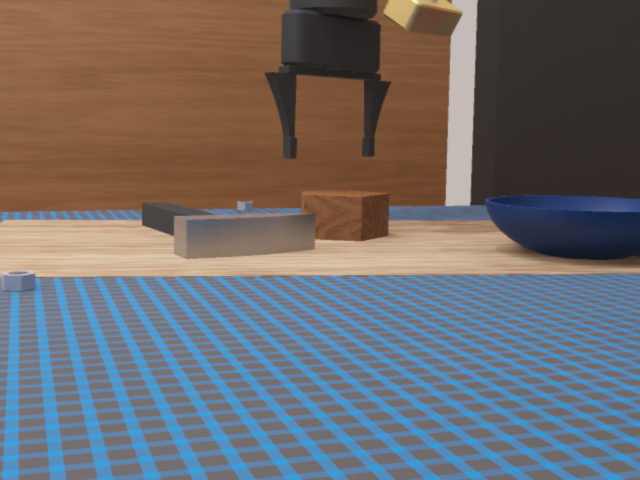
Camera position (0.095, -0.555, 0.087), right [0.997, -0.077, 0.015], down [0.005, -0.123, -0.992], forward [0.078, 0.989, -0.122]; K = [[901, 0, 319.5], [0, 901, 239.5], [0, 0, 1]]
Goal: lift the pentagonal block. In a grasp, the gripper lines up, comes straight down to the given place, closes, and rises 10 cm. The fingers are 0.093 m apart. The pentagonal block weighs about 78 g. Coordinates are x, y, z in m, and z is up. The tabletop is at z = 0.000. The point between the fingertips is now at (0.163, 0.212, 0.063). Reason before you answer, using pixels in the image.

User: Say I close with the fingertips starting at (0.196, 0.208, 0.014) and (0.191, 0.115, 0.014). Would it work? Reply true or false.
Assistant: Open fingertips: (368, 215) and (377, 226)
Their height above the table: 0.014 m
Way in: clear.
The fingers overlap it by 0.021 m from their tips.
They only catch its edge, so the first finger pushes it aside.
Answer: false
